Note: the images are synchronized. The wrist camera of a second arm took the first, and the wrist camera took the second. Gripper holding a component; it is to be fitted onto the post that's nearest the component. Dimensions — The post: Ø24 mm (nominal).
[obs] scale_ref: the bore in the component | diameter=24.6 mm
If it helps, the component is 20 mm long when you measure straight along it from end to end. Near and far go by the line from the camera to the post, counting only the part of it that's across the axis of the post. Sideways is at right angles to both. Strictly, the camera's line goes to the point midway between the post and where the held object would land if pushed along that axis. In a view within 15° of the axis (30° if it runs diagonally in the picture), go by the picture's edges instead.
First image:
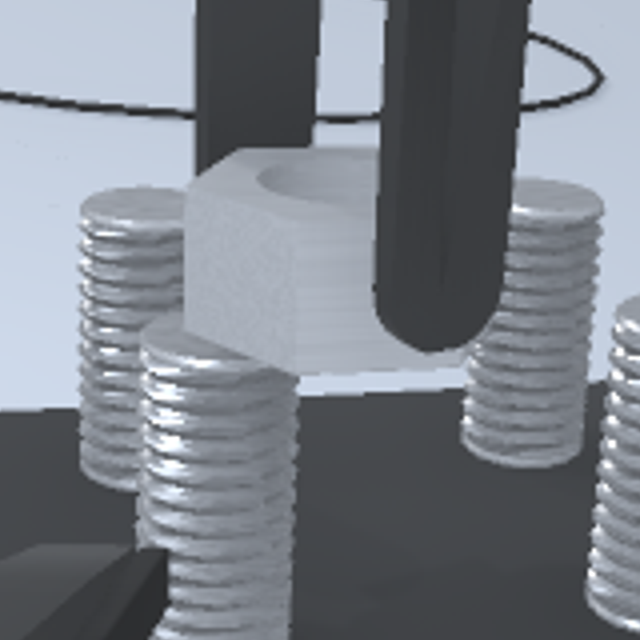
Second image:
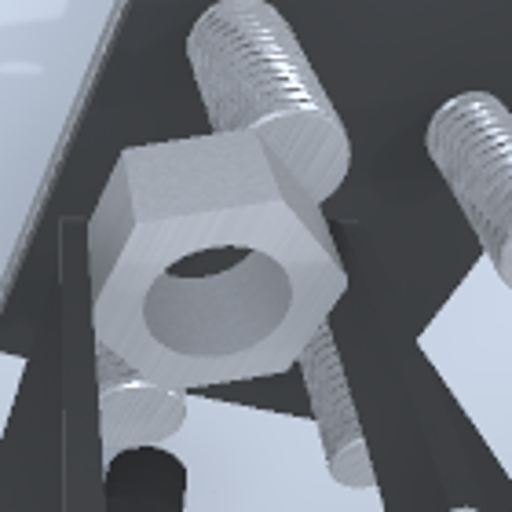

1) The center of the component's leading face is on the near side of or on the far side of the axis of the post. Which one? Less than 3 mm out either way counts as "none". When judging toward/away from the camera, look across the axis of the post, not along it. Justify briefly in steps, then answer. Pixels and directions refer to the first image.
The first image: leading end at (342, 324), post at (219, 334)
The second image: leading end at (199, 226), post at (290, 165)
Let g be the gap along the axis, d the offset away from the first image's camera, and s the offset to the right in the first image
s ≈ 17.1 mm
In the first image it looks 1.7 mm out along the axis: 0.94 g + 0.34 d - 0.01 s = 1.7
In the second image it looks -19.2 mm across the axis (right is positive): 0.51 d - 0.86 s = -19.2
Solving: g = 5.2 mm, d = -8.8 mm
So: Near side

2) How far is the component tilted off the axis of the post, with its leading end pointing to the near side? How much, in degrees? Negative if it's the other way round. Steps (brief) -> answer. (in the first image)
Leading end at (342, 324)
20 mm back along its center line: (348, 183)
If it were straight, that would be at (349, 184)
The difference has a component of 0.5 px to the far side
At about 1.99 px/mm, that's 0.5 / 1.99 = 0.3 mm
Its tail end leans asin(0.3 / 20) = 1° that way, so its leading end points to the near side
So: 1
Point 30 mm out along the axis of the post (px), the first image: (225, 128)
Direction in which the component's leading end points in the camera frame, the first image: [-0.05, 0.94, 0.34]
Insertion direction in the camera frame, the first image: [-0.06, 0.94, 0.35]
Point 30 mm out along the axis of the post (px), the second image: (332, 275)
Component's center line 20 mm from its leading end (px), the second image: (218, 303)
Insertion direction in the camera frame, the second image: [0.00, -0.64, 0.77]
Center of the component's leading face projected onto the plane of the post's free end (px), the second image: (195, 208)
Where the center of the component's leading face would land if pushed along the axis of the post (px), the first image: (340, 360)
